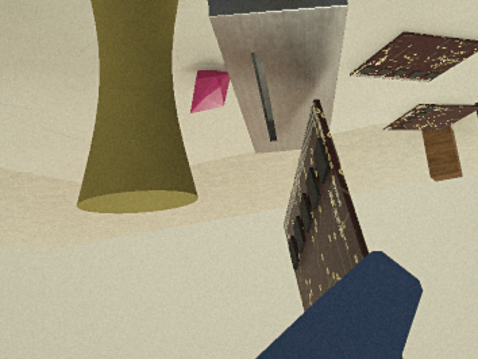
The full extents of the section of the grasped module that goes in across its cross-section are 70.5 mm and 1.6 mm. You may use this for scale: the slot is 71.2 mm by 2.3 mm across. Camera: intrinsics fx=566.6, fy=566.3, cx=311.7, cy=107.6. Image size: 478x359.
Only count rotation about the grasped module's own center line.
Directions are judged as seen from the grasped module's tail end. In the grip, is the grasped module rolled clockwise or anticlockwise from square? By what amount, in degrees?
6° anticlockwise

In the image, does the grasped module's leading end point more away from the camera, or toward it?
away

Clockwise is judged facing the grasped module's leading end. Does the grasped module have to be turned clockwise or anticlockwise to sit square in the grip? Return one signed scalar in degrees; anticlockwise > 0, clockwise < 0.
6
